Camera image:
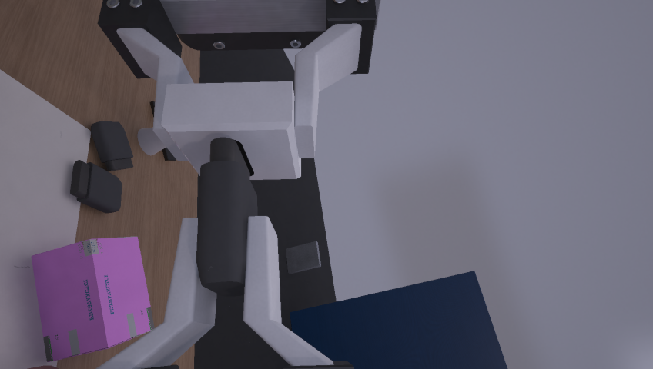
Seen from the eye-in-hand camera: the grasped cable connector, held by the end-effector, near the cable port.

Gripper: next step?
Swing the grasped cable connector's tail end 3° left, pivoting on its leading end. Move the grasped cable connector 2 mm right and 7 mm away from the camera. Then slide it straight in.
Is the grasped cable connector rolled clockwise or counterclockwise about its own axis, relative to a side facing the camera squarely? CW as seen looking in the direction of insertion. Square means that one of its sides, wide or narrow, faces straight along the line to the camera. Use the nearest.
counterclockwise
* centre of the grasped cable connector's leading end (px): (231, 159)
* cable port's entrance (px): (236, 159)
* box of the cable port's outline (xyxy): [216, 139, 253, 176]
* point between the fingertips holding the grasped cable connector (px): (233, 228)
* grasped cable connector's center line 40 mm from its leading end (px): (230, 282)
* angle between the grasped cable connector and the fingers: 3°
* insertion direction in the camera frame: [-0.02, -0.93, 0.37]
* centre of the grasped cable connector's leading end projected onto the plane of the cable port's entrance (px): (232, 151)
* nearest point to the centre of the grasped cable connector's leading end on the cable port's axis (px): (236, 167)
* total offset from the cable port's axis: 7 mm
